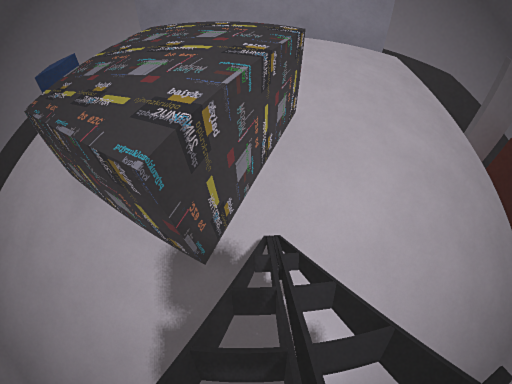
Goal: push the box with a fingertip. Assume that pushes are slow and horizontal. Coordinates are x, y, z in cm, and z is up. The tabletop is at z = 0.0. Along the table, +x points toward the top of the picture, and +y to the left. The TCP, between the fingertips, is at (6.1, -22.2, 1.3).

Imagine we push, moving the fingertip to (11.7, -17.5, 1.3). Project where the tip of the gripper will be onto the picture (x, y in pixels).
(206, 169)

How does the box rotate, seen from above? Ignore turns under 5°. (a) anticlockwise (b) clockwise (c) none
c
